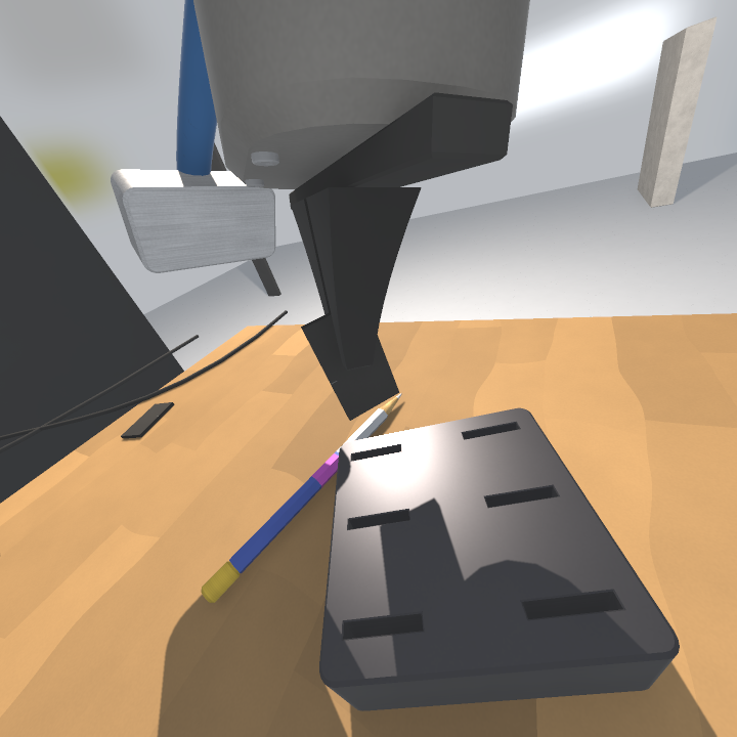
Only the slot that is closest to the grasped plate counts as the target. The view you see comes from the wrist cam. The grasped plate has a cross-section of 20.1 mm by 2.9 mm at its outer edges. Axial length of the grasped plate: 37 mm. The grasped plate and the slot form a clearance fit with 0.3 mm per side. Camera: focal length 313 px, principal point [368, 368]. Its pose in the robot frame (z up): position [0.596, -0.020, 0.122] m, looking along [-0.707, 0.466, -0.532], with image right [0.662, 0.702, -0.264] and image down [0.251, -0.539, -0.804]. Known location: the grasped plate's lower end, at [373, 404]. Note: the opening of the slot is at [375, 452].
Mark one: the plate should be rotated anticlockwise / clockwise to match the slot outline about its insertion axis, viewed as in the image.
clockwise
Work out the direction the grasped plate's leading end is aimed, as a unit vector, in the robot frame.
[0.08, 0.04, -1.00]
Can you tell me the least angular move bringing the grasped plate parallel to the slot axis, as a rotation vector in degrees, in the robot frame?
[-2, 4, 0]
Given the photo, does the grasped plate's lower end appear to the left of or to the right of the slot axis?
Right
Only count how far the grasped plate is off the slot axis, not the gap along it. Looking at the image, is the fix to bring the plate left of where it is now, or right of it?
The fix is to bring it left.
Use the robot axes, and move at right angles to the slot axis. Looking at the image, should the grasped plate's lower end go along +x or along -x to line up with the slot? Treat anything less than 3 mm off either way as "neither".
-x
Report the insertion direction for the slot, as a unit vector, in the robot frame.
[0.00, 0.00, -1.00]
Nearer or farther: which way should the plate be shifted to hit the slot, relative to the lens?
Farther
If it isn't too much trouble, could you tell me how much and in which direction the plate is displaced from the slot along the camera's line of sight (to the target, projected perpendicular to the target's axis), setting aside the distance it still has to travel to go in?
3 mm toward the camera
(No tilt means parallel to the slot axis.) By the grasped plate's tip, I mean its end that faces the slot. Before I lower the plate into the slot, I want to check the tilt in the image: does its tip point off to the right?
Yes
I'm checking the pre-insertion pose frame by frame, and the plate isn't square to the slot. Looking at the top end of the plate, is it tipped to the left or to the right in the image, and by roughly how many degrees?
To the left, about 4°
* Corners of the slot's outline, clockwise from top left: [351, 454], [400, 444], [401, 451], [351, 460]
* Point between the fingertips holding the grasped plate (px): [353, 362]
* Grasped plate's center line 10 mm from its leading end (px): [363, 382]
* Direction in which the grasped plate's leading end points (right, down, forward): [0.34, 0.80, 0.50]
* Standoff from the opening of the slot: 26 mm
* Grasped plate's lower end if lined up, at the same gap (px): [357, 404]
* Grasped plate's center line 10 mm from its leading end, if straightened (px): [366, 382]
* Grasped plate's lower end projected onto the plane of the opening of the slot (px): [390, 454]
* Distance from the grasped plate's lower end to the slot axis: 6 mm
